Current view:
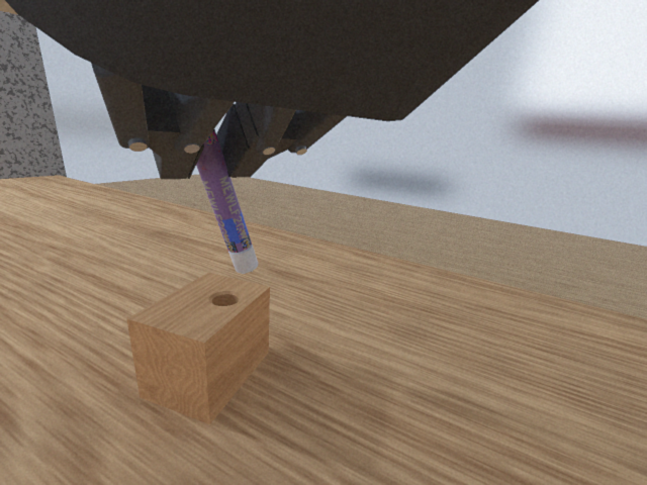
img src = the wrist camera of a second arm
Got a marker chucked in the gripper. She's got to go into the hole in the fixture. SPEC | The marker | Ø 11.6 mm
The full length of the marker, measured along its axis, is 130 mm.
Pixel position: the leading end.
[247, 267]
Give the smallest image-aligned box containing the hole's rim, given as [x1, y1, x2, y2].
[211, 292, 238, 304]
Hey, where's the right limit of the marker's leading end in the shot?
[256, 265]
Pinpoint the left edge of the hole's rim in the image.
[211, 298]
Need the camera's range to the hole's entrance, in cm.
16.7 cm
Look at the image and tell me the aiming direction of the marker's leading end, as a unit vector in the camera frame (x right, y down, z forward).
[0.15, 0.83, 0.54]
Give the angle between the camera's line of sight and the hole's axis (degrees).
61°
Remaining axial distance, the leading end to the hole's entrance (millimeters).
13.0 mm
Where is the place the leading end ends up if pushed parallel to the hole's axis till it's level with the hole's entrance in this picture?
[247, 291]
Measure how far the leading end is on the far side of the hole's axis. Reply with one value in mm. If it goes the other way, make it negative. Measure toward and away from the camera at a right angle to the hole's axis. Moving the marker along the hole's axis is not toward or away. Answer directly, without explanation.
6.2
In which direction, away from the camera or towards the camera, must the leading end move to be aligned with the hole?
Towards
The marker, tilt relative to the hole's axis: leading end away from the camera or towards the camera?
Away
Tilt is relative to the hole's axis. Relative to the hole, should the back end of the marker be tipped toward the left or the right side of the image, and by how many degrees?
Toward the right side, 16 degrees
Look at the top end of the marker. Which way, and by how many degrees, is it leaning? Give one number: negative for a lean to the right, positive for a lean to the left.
+16°
